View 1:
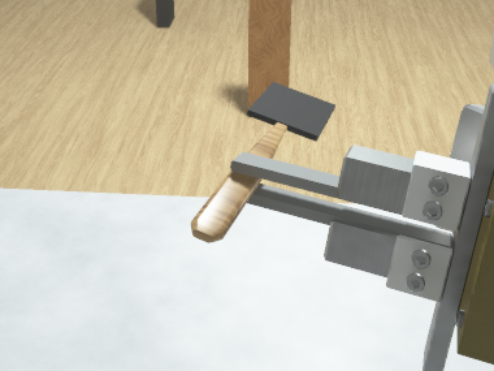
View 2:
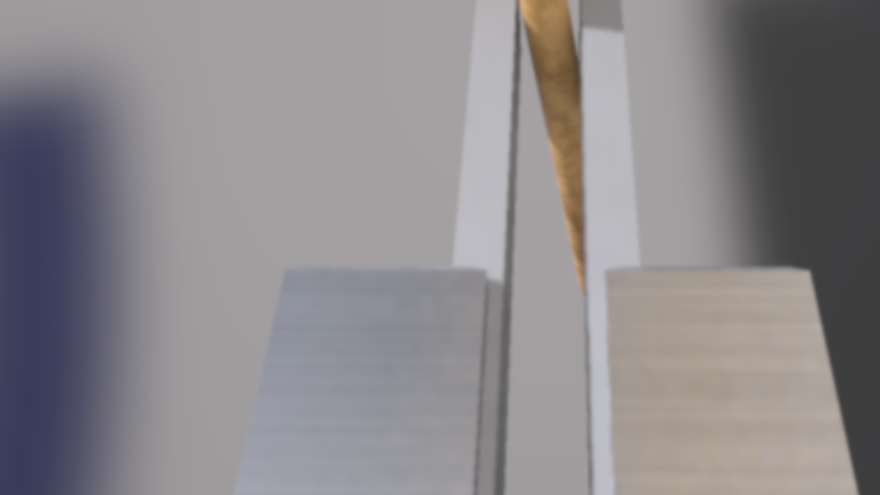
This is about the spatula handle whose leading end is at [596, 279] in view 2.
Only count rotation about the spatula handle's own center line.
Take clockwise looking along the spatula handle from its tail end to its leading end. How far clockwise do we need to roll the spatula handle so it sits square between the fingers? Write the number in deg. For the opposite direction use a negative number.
8
